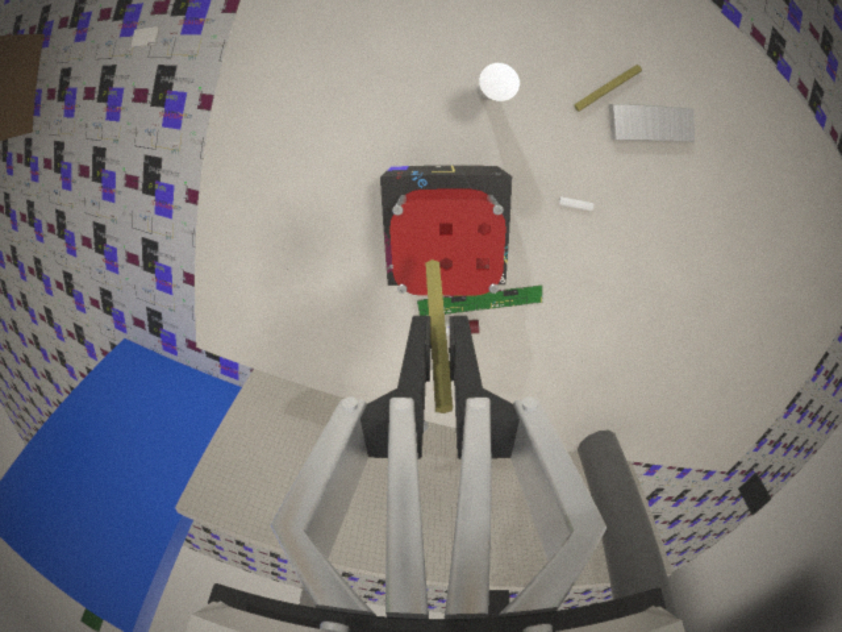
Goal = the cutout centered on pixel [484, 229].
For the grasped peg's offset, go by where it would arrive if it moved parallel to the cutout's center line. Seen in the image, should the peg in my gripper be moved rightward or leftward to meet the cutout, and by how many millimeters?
Rightward, 31.5 mm
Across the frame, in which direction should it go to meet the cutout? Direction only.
right
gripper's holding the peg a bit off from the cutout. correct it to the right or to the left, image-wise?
to the right
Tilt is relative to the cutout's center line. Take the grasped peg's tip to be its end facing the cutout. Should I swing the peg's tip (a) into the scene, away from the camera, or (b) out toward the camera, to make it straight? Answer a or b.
a
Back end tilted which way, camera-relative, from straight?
Away from the camera.
